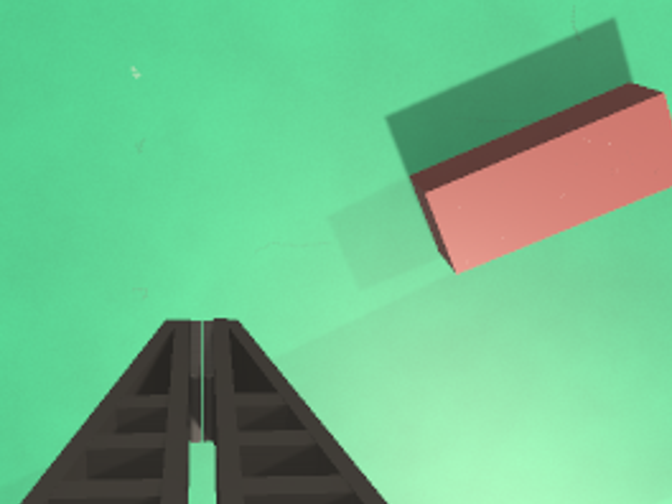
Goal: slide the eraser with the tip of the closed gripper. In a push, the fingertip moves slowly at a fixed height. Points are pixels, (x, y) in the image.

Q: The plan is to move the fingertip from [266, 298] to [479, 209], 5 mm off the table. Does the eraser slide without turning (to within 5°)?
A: Yes
